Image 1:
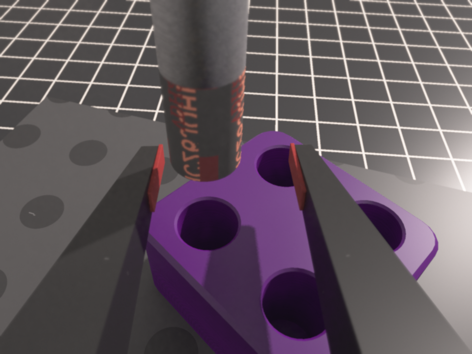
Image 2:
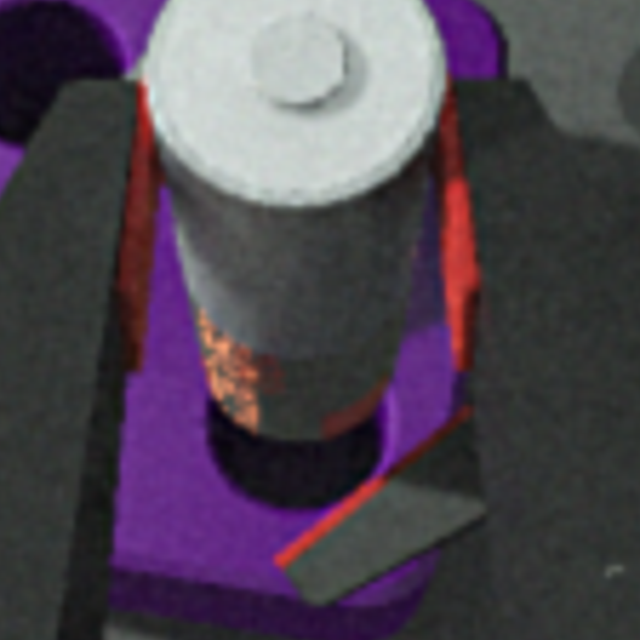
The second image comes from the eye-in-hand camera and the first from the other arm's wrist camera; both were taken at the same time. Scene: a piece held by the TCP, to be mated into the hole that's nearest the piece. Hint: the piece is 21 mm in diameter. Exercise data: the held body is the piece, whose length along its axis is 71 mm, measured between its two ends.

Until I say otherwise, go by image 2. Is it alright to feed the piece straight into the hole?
Yes. It's lined up and straight, so push it straight in.
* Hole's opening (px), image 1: (207, 222)
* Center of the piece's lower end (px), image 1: (205, 156)
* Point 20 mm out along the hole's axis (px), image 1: (206, 185)
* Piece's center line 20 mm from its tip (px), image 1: (203, 102)
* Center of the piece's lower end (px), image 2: (300, 345)
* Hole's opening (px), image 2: (300, 421)
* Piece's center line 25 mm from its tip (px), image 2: (299, 270)
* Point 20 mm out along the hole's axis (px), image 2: (300, 378)
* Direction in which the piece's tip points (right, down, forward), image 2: [0.00, 0.35, 0.94]
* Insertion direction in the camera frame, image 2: [-0.01, 0.36, 0.93]
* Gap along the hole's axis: 33 mm
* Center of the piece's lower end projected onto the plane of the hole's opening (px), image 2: (300, 421)
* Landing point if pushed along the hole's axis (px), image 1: (207, 222)
